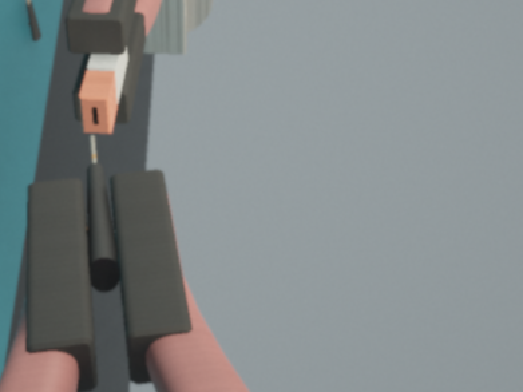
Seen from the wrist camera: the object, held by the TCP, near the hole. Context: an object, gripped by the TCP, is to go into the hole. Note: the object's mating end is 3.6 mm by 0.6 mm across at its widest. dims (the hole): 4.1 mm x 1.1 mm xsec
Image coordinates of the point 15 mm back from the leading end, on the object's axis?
(98, 208)
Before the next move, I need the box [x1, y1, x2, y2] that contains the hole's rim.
[91, 107, 98, 125]
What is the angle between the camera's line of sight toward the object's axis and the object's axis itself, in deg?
41
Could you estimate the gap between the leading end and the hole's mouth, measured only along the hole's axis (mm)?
8
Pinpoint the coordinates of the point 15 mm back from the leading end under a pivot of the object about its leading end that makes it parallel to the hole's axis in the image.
(76, 207)
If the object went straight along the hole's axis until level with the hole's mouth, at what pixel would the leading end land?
(100, 114)
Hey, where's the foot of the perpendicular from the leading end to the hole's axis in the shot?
(87, 145)
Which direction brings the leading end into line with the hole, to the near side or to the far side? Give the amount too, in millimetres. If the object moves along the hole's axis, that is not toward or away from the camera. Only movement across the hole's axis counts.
1 mm to the far side
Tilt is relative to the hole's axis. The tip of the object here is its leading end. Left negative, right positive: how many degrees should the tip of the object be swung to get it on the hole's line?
12°
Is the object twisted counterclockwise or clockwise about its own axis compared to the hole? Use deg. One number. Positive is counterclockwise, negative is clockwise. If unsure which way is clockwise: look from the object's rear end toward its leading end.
0
